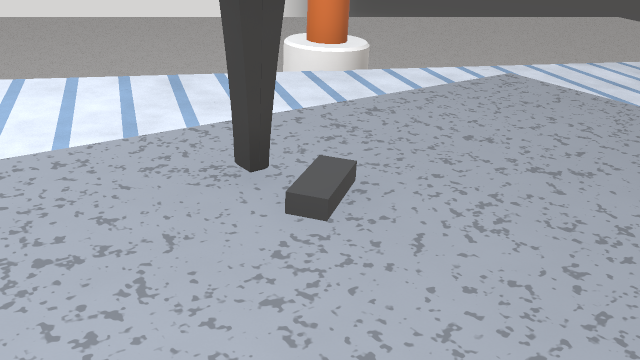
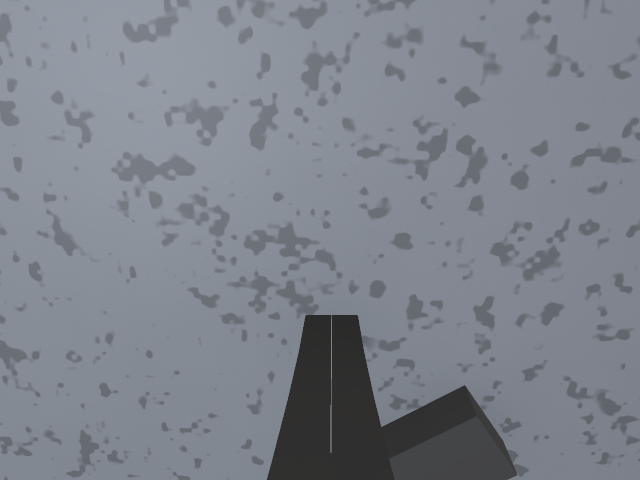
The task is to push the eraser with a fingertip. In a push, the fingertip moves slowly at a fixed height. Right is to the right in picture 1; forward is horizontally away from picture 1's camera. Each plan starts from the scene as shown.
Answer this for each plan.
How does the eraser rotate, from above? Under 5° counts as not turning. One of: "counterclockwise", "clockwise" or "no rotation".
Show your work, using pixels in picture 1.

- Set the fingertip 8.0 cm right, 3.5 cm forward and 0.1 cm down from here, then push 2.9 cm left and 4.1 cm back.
Center of mass: (323, 185)
Path: (385, 153) to (341, 177)
The line of the push goes through the center of mass.
That leaves almost no lever to turn it.
Answer: no rotation

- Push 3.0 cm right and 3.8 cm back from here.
Center of mass: (323, 185)
Path: (251, 167) to (303, 198)
Looking along the push, its line passes 1.9 cm right of the center of mass.
Pushing on the right turns it counterclockwise.
Answer: counterclockwise
